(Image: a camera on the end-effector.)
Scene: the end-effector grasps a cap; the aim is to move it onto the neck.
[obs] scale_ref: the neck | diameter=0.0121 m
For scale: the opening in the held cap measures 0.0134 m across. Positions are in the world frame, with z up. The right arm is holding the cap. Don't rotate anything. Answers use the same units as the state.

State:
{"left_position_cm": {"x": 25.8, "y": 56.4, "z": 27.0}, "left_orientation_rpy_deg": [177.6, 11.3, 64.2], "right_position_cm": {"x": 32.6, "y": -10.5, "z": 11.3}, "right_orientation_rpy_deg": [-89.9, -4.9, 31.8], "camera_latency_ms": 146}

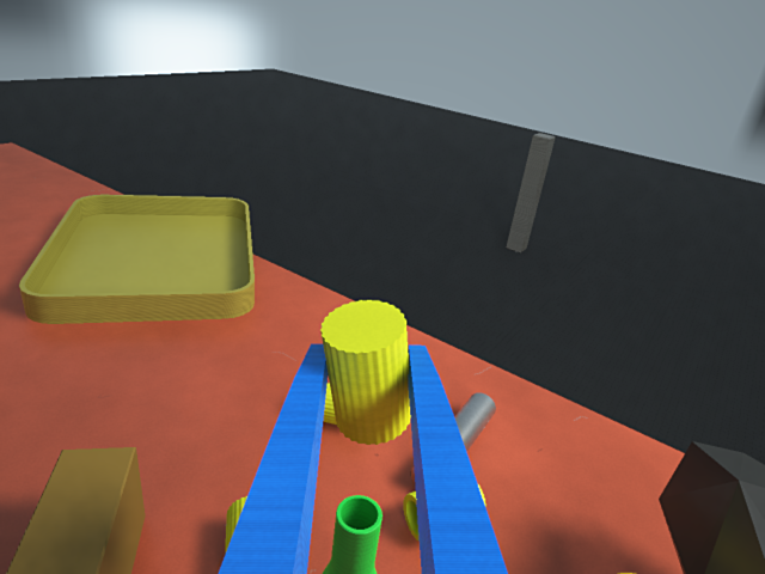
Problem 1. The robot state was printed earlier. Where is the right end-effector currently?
{"x": 32.6, "y": -10.5, "z": 11.3}
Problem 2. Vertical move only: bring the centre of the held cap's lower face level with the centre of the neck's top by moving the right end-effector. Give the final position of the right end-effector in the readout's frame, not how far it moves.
{"x": 32.6, "y": -10.5, "z": 8.3}
